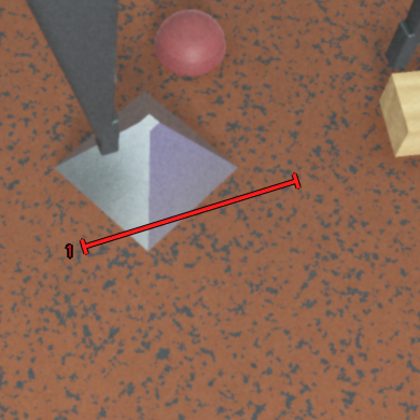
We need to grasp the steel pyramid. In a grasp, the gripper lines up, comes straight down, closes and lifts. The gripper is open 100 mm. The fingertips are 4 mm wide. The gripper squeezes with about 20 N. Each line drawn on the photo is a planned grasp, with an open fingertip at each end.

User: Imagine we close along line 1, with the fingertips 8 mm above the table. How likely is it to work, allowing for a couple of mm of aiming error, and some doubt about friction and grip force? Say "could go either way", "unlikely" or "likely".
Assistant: unlikely
